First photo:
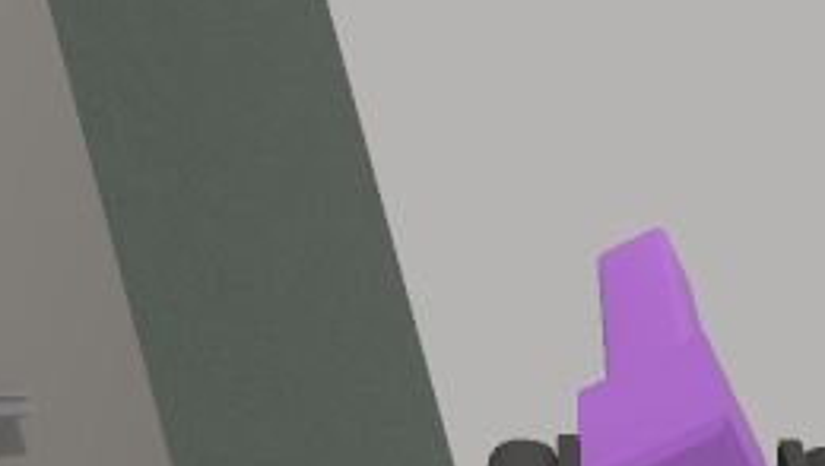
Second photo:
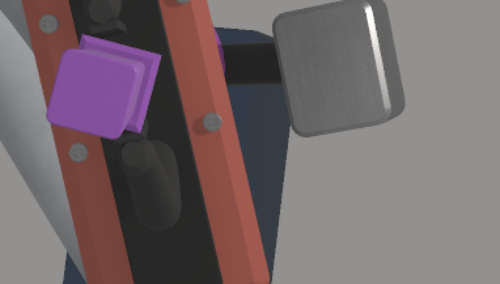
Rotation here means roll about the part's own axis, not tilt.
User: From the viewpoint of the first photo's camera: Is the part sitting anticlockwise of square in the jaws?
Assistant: Yes

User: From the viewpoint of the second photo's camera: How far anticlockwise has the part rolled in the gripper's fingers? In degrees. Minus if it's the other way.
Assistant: -28

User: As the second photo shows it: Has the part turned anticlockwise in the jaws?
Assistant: No

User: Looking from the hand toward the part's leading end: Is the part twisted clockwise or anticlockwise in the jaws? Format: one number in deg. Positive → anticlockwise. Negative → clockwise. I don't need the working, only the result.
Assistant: 28
